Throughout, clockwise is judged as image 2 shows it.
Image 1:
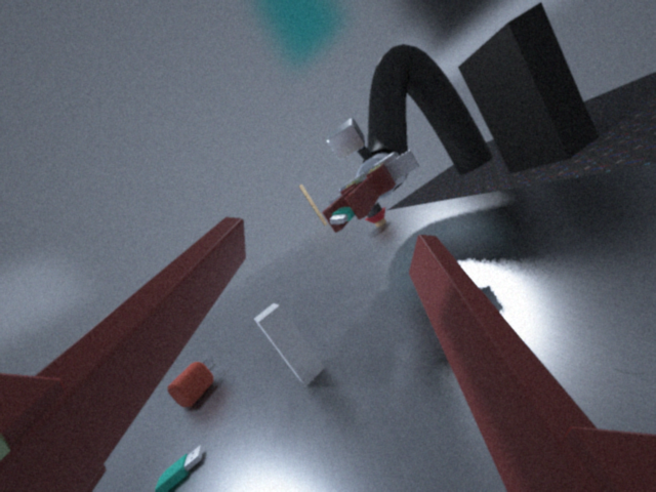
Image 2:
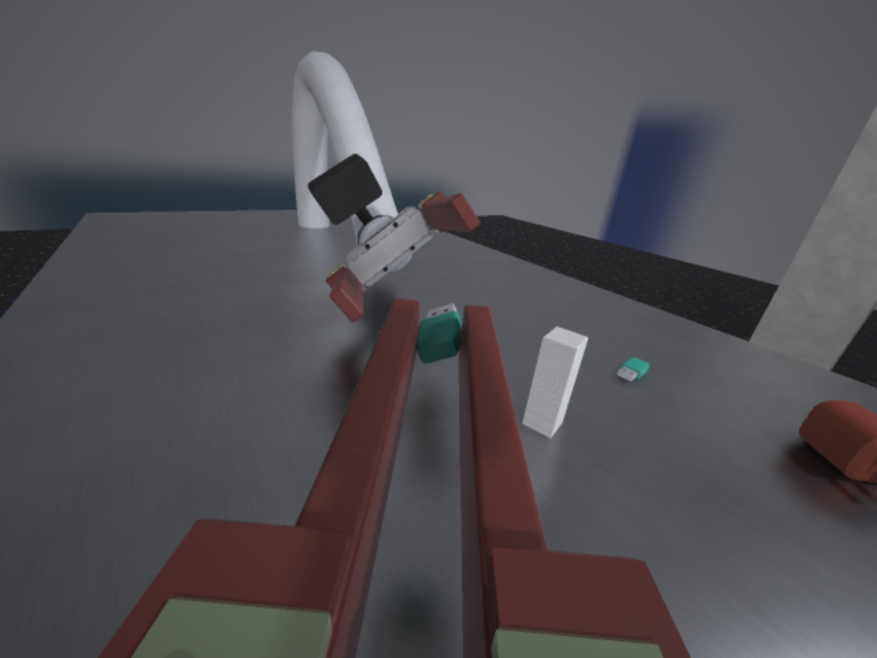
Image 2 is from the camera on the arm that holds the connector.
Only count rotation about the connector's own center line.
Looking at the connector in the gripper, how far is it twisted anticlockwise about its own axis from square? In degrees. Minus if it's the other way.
24
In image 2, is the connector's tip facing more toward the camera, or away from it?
away
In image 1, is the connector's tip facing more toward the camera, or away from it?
toward
